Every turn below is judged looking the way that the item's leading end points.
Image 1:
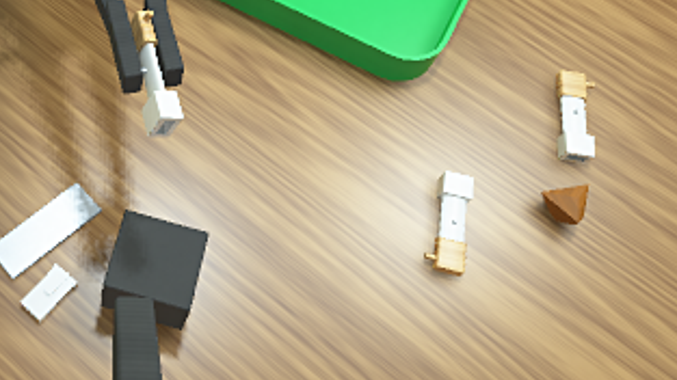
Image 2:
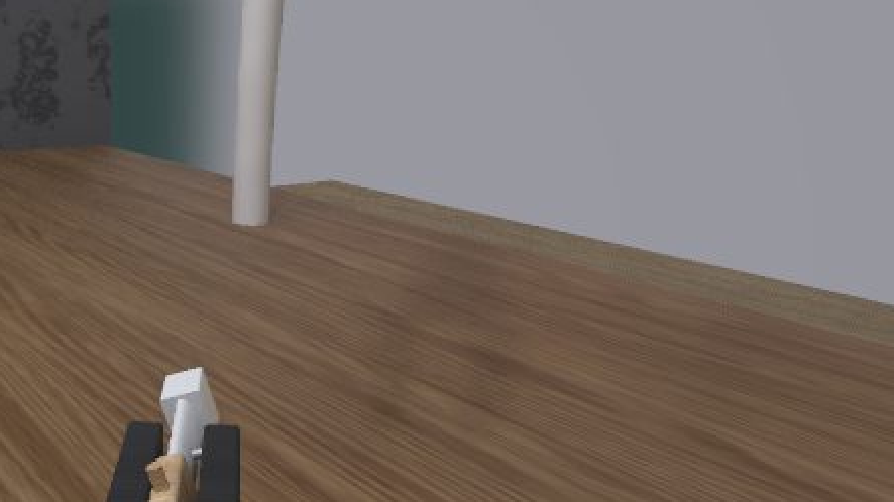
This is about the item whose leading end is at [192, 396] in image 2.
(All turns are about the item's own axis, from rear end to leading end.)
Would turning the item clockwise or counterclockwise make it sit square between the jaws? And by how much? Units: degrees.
19 degrees clockwise

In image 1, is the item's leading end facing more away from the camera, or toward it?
Toward

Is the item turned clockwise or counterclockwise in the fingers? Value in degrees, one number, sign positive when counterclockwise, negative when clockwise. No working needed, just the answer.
+19
